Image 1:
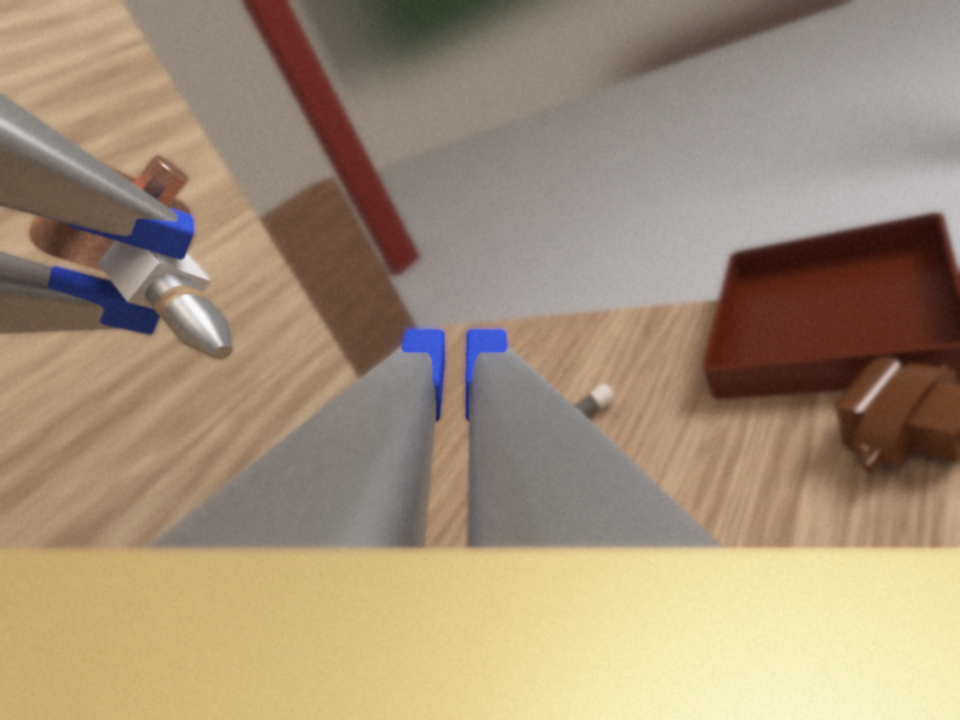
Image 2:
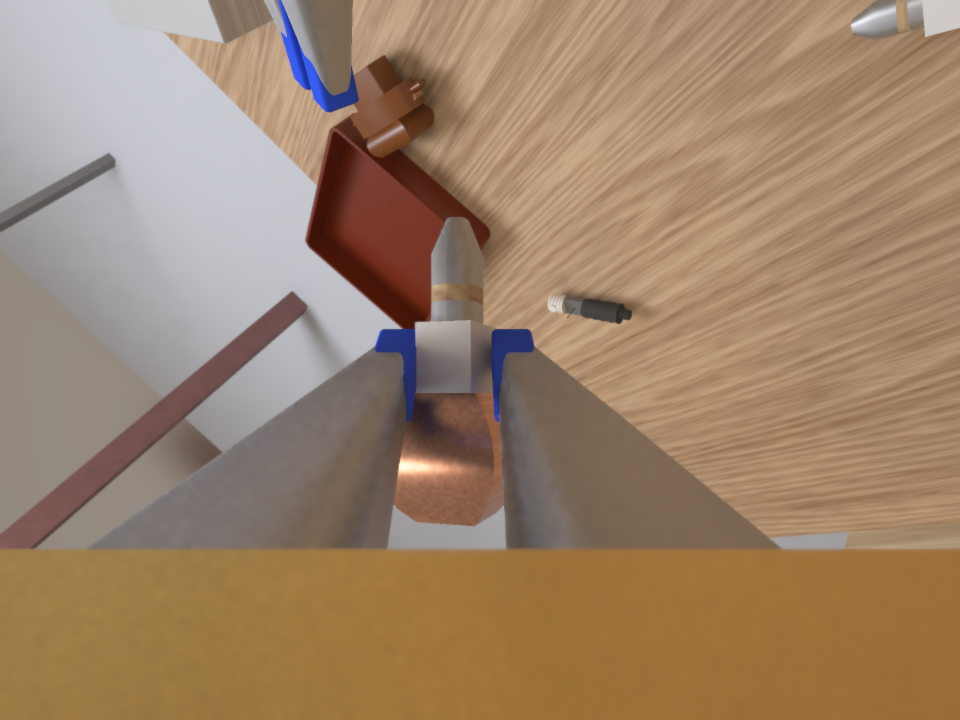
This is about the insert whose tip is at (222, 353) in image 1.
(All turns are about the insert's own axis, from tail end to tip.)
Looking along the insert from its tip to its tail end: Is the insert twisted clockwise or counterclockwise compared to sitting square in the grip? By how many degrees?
19 degrees clockwise
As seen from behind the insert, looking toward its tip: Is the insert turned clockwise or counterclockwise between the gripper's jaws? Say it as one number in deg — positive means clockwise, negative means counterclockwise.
-19
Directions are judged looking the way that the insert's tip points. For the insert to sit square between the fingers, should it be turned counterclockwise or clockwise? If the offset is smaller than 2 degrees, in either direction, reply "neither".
clockwise
